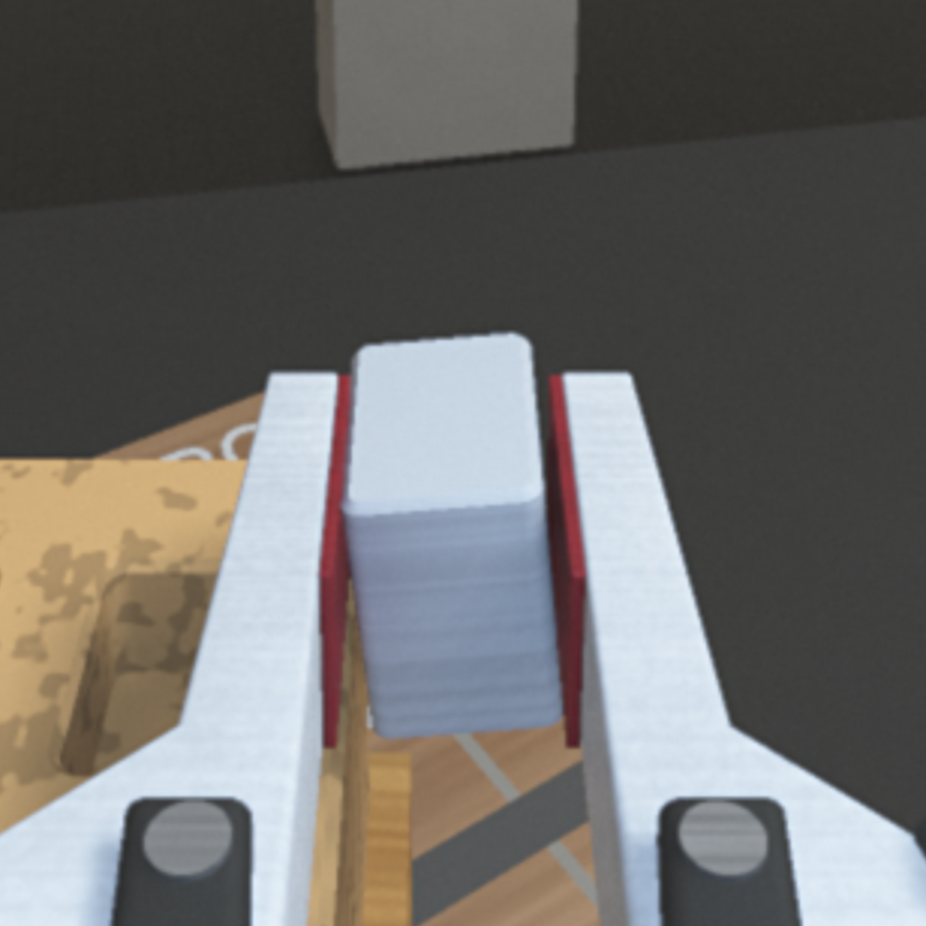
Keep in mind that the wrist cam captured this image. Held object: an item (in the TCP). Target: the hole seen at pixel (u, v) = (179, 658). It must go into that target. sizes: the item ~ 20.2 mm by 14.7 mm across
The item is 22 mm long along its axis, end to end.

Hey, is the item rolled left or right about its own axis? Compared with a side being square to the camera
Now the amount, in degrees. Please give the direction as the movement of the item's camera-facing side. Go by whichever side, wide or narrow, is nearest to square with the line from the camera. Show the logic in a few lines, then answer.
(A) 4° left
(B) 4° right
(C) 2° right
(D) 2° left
Across its leading end, its midline runs from [385, 644] to [547, 631]
Square to the camera, that would run from [385, 649] to [547, 627]
So it's rolled about 4° left
=> A
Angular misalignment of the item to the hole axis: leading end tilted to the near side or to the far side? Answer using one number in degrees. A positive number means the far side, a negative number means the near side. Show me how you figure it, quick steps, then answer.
If it were straight, the item would be seen about 46° from end-on
It's seen about 47° from end-on
Its top leans 47 - 46 = 1° to the far side, so its leading end points to the near side
=> -1
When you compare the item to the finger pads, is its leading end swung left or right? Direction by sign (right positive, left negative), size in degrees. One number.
6
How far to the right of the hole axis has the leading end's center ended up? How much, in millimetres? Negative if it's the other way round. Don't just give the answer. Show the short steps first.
Leading end at [466, 638], hole at [179, 658]
Gap along the axis ≈ 0.8 mm
Pushed straight in, it lands at [466, 646]
Its miss has a component of 287.2 px right
Scale that way ≈ 12.37 px/mm
Offset = 287.2 / 12.37 = 23.2 mm
=> 23.2
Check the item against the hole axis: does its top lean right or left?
left
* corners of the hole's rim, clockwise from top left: [108, 564], [287, 564], [262, 767], [54, 767]
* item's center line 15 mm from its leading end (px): [448, 486]
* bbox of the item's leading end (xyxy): [381, 549, 555, 739]
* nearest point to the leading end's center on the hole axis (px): [179, 650]
